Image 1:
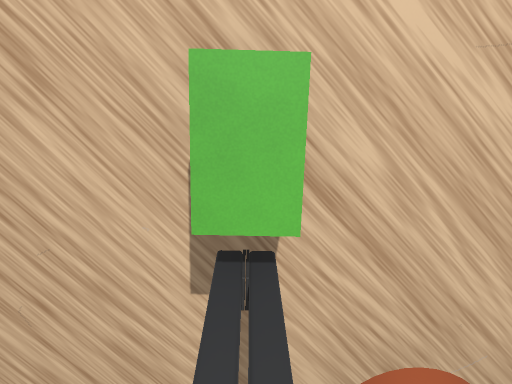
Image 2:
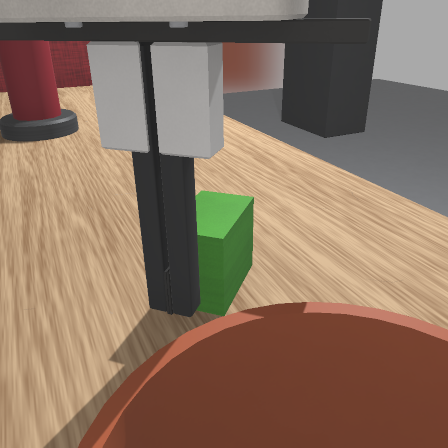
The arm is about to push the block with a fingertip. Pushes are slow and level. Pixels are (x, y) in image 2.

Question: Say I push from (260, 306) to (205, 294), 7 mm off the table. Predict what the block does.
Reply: It slides, and turns clockwise by about 30° (seen from above).
